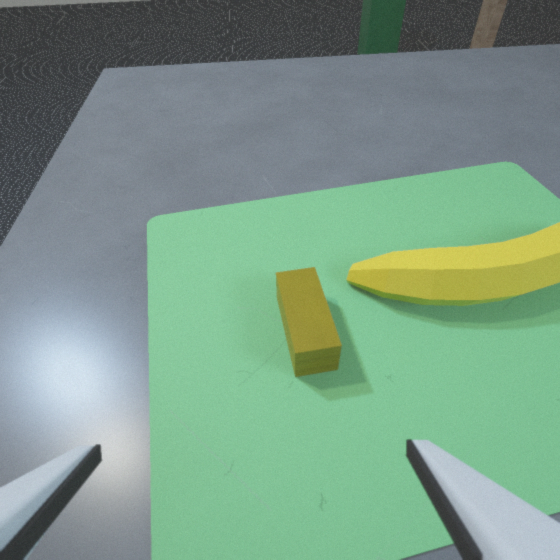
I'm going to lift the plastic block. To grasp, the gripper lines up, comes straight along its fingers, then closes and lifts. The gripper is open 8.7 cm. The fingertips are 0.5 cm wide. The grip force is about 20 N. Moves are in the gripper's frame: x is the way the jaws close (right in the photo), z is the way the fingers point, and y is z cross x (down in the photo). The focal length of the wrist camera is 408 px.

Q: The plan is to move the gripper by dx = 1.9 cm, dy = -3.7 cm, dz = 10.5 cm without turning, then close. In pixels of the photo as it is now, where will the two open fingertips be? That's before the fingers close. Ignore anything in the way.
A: (220, 280) and (384, 276)

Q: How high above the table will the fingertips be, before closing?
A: 2.5 cm

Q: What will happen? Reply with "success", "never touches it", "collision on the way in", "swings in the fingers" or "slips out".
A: never touches it

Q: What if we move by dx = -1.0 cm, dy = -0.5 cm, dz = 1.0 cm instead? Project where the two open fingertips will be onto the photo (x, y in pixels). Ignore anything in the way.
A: (85, 420) and (364, 415)

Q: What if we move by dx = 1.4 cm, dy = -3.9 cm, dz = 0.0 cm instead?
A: (143, 318) and (459, 312)
